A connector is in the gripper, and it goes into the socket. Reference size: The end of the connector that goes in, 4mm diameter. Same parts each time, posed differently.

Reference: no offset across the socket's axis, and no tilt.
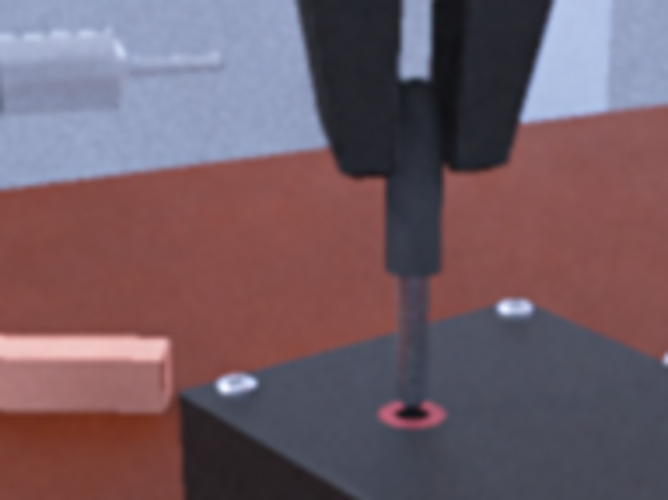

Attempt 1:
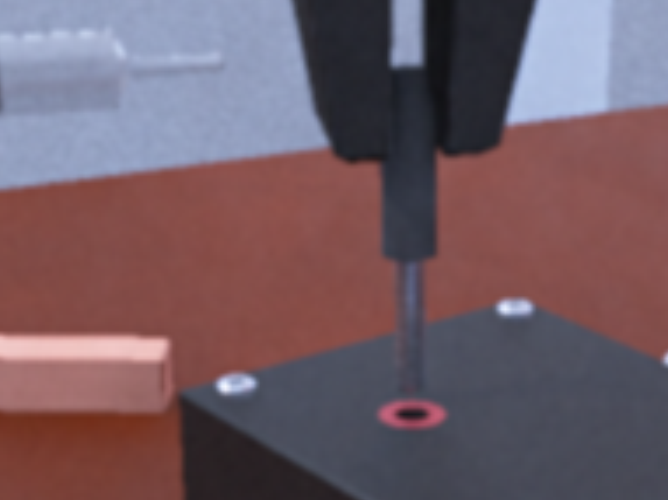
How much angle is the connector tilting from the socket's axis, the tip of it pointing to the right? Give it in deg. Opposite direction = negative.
1
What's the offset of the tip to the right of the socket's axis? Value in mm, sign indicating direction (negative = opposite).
-0.2
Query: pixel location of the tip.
(410, 388)
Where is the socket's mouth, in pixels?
(412, 414)
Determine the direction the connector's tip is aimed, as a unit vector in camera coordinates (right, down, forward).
[0.03, 0.90, 0.44]

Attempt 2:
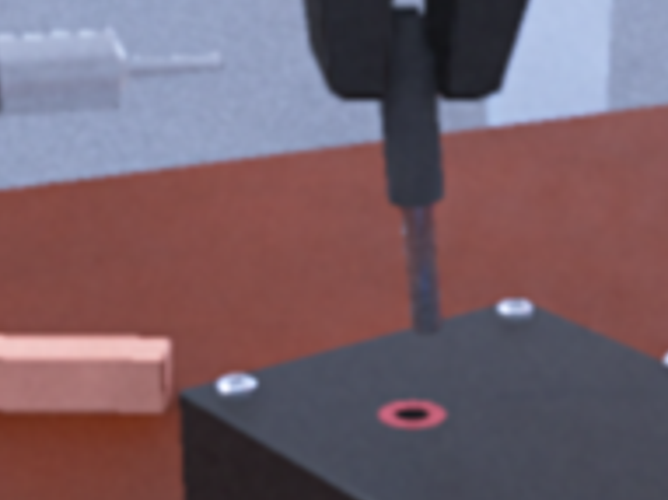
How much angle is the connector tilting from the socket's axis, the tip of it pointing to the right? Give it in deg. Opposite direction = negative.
5
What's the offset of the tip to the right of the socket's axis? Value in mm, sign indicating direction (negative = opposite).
1.8
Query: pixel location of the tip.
(427, 329)
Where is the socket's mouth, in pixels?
(412, 414)
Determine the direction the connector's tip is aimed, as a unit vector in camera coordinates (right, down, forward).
[0.10, 0.84, 0.54]

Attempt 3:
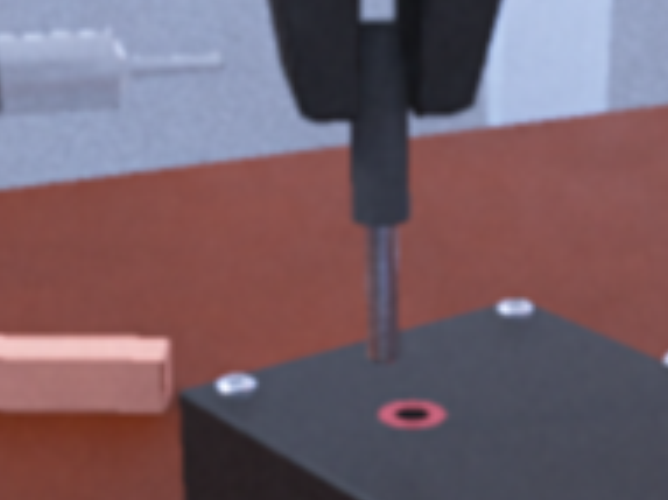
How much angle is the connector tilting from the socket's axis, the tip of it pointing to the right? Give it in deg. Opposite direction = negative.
1
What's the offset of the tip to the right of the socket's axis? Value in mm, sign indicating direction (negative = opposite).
-3.6
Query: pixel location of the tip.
(383, 360)
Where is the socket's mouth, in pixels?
(412, 414)
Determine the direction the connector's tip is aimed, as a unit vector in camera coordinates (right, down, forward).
[0.03, 0.90, 0.44]

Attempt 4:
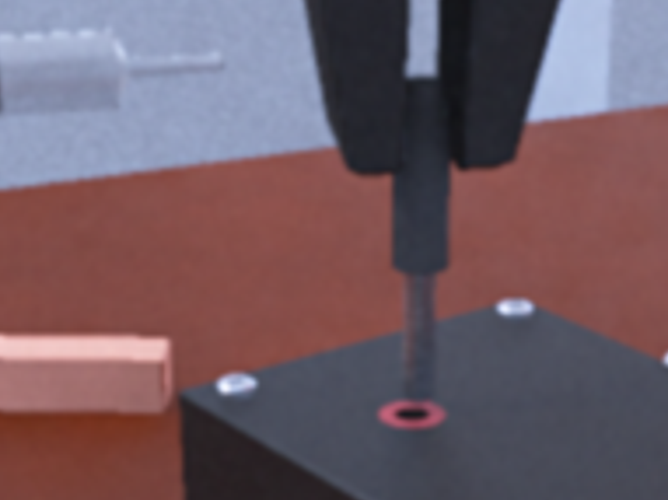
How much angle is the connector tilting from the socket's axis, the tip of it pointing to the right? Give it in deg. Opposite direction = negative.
0
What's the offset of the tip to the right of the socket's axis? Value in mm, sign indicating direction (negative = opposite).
0.8
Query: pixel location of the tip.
(418, 400)
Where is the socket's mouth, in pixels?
(412, 414)
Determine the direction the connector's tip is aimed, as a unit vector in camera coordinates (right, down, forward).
[0.01, 0.88, 0.47]

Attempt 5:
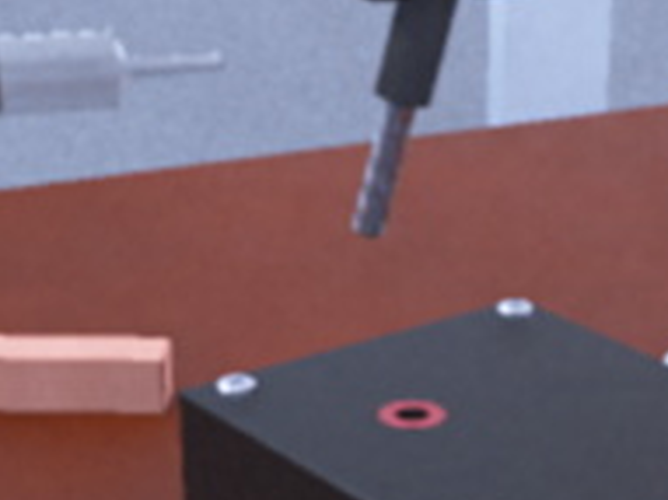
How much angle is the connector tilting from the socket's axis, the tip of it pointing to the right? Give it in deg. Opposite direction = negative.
-14
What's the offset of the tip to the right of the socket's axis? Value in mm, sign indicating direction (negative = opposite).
-5.8
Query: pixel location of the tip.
(367, 233)
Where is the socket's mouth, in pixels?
(412, 414)
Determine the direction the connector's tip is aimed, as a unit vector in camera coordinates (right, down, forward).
[-0.23, 0.82, 0.52]

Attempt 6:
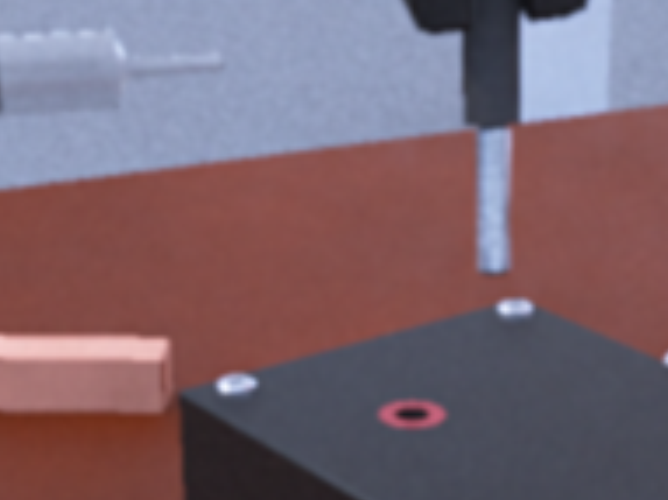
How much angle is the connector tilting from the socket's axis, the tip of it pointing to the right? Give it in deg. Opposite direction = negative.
2
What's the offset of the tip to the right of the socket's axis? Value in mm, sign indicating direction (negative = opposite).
9.9
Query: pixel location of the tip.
(493, 274)
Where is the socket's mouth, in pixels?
(412, 414)
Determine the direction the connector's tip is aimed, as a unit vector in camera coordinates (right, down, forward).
[0.03, 0.97, 0.24]

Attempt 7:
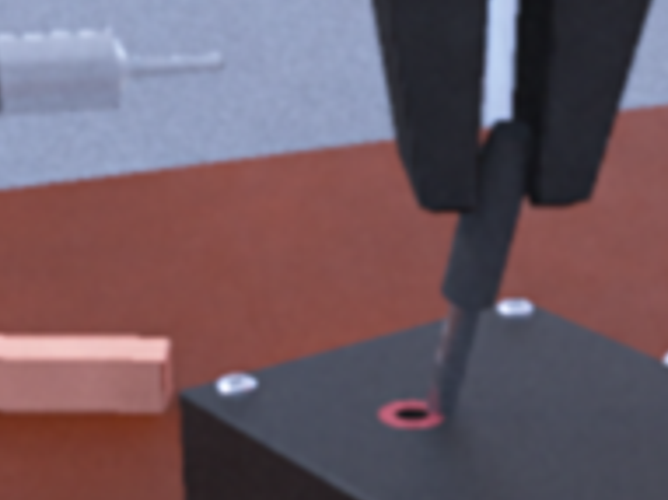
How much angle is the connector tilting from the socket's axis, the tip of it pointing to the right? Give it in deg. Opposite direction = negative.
-11
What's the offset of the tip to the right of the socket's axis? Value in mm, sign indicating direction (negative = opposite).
3.5
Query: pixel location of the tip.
(439, 409)
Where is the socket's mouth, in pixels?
(412, 414)
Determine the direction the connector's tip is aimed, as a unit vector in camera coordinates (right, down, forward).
[-0.17, 0.72, 0.67]
